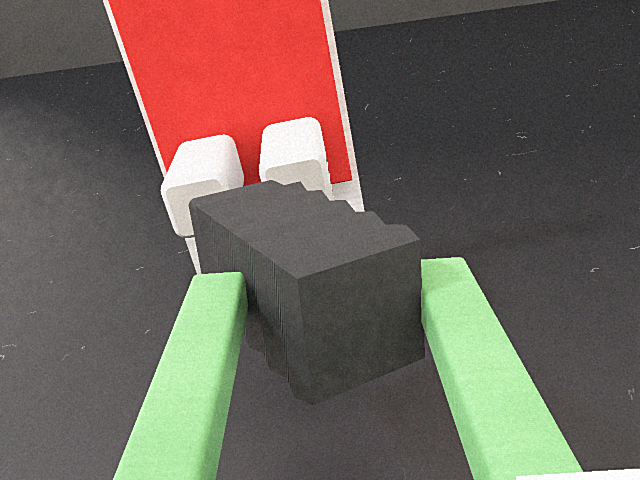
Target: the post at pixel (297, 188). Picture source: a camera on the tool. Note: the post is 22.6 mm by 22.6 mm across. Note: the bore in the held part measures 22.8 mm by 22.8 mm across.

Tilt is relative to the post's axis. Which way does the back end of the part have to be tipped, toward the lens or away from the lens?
Away from the lens

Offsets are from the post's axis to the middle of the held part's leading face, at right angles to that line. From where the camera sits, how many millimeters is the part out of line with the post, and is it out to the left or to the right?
17 mm, to the left

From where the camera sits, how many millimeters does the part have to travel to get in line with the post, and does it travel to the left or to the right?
17 mm, to the right

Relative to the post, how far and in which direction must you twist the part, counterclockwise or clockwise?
Twist it 7° counterclockwise.

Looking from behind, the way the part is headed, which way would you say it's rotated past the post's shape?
Clockwise.

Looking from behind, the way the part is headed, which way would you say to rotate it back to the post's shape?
Counterclockwise.

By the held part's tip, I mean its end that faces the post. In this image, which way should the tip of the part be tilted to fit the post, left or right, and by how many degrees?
Right, 25 degrees

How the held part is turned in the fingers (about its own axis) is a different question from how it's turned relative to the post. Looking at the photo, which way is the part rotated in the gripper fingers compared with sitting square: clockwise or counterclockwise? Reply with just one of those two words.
counterclockwise

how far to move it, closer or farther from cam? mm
closer, 4 mm
